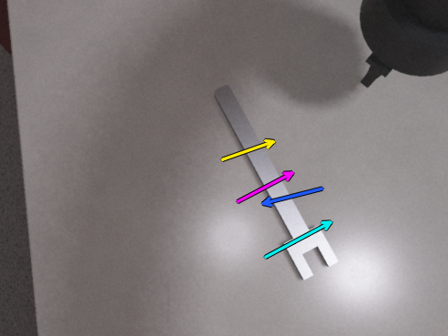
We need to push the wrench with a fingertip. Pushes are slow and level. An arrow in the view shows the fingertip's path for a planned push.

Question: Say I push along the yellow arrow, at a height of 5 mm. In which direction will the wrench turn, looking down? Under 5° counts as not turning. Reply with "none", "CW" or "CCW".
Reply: CW
